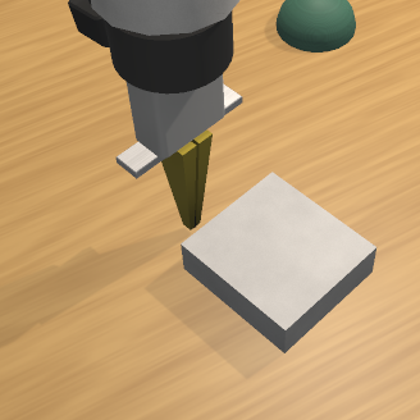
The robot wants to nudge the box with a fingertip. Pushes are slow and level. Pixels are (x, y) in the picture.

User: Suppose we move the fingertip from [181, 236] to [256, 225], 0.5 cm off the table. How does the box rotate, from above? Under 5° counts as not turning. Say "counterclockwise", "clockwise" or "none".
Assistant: clockwise
